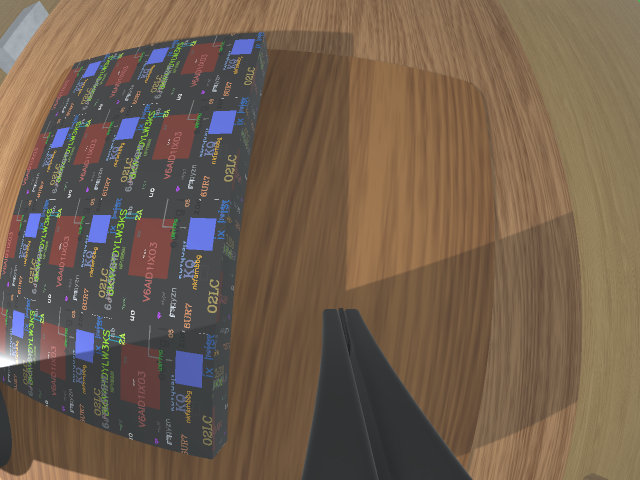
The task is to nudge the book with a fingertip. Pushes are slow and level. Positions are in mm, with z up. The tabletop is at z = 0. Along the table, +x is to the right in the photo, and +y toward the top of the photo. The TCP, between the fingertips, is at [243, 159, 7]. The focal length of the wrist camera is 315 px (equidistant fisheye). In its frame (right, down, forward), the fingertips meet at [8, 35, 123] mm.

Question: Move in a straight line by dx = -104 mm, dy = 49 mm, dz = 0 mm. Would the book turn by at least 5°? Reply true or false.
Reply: false

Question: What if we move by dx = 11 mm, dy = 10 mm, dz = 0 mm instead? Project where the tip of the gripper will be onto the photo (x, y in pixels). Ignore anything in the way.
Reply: [366, 302]

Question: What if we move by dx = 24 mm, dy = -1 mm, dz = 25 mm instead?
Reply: [418, 330]

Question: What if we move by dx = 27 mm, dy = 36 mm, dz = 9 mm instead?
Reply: [407, 235]
